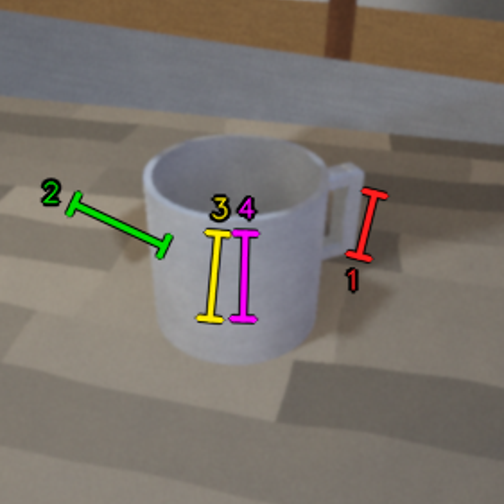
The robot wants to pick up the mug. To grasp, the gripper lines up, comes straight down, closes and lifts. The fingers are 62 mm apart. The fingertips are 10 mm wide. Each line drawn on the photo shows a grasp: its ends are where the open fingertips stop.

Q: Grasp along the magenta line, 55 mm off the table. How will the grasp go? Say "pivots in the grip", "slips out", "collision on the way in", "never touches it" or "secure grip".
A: secure grip
